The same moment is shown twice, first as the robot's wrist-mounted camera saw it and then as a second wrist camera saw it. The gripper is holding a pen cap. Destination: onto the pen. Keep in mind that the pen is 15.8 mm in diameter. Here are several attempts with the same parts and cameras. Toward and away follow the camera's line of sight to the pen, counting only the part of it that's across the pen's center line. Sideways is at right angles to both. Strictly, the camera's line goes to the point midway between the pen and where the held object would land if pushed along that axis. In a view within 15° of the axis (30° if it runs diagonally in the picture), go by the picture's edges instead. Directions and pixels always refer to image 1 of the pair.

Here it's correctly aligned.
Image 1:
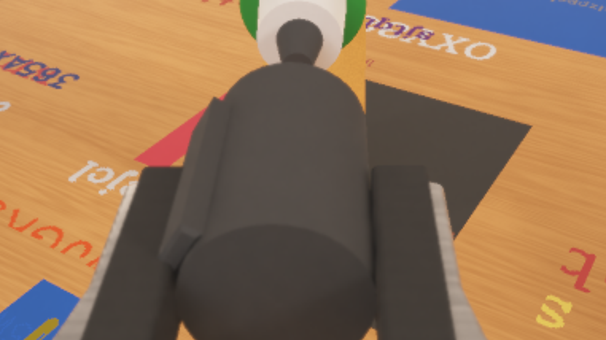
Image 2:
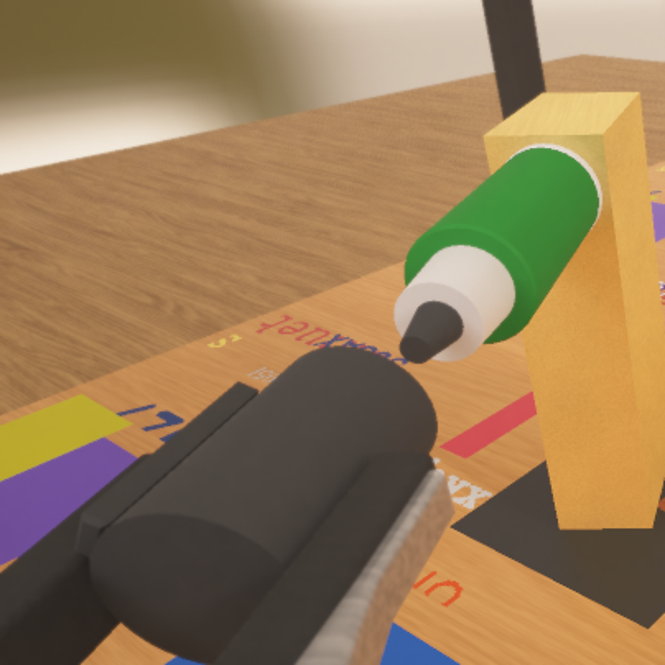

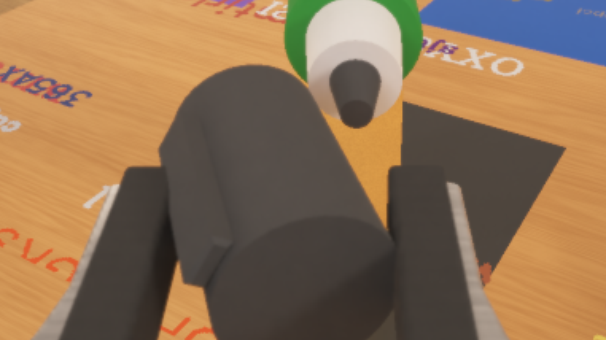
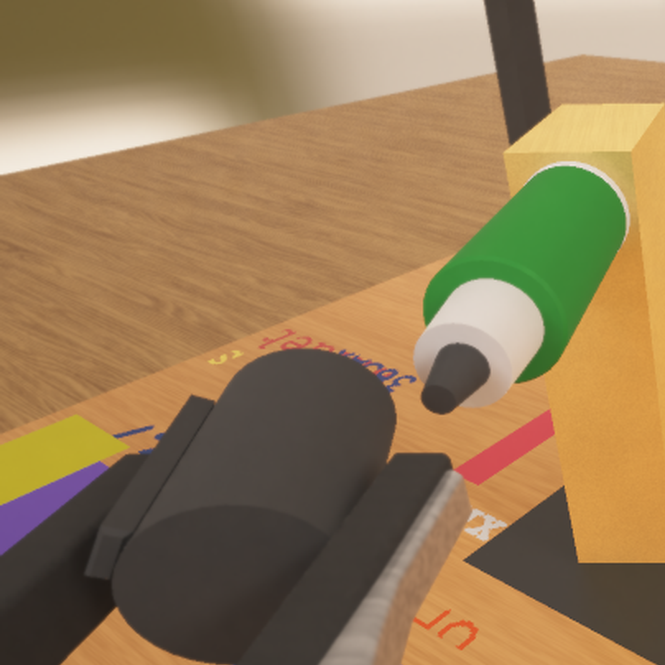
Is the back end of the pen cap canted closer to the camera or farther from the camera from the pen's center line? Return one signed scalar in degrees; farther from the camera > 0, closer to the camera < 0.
-1.7
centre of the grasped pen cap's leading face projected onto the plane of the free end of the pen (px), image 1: (249,113)
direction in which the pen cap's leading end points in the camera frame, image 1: [-0.28, -0.45, 0.85]
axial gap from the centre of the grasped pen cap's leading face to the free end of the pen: 4 mm

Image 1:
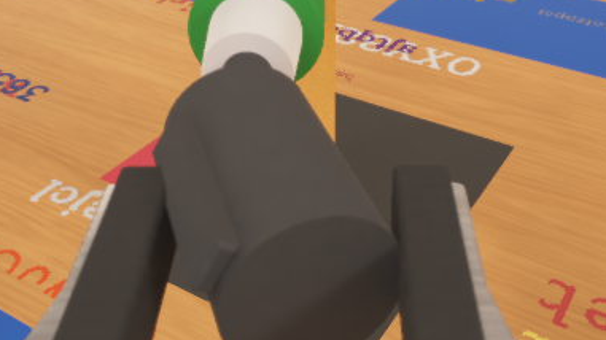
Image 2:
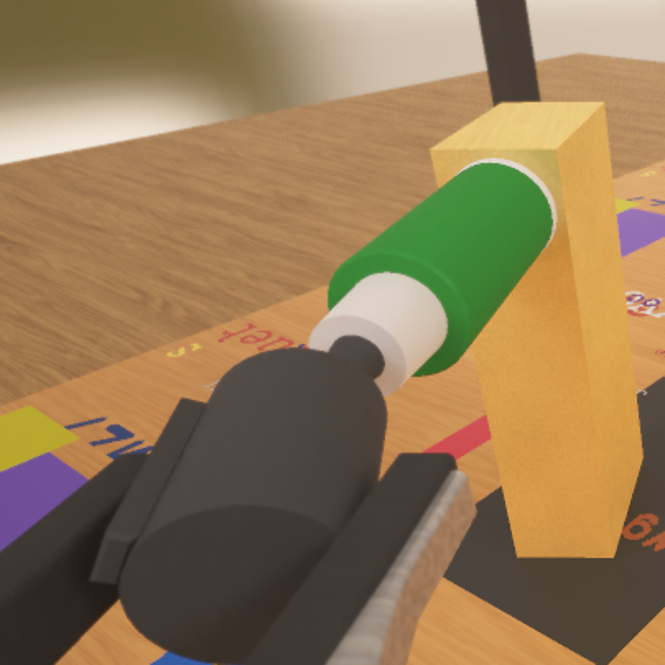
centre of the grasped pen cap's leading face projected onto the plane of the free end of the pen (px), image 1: (242,104)
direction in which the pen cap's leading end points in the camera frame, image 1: [-0.33, -0.45, 0.83]
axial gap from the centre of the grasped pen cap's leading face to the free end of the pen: 6 mm

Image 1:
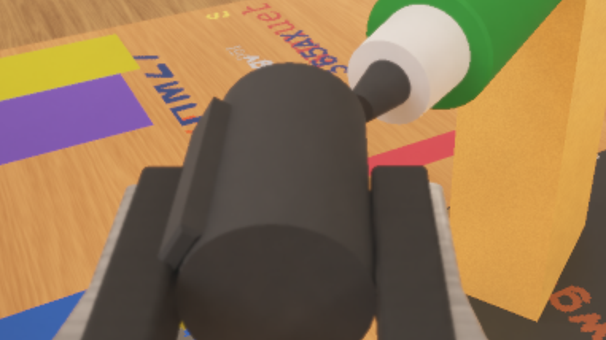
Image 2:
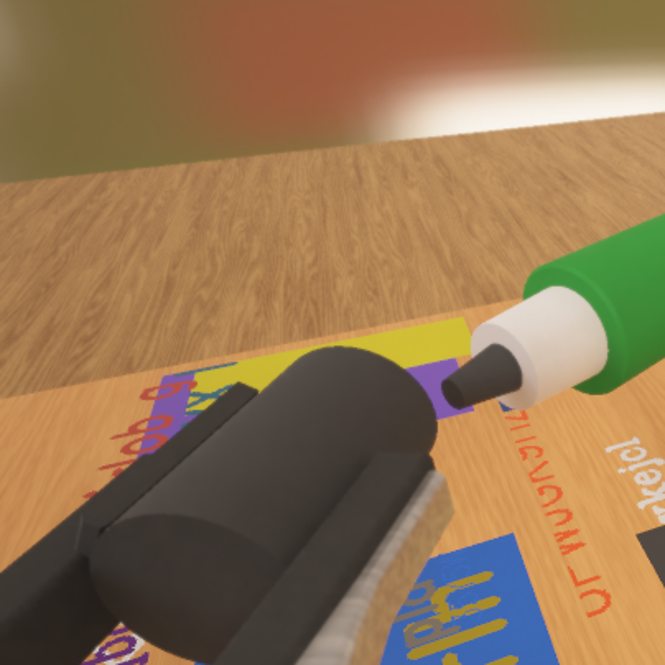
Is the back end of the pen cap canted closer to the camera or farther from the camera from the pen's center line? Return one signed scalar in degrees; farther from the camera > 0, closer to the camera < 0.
-20.2
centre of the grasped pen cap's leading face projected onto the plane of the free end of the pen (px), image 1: (331,93)
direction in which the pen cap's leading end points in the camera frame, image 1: [0.02, -0.47, 0.88]
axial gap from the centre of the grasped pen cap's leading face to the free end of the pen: 11 mm
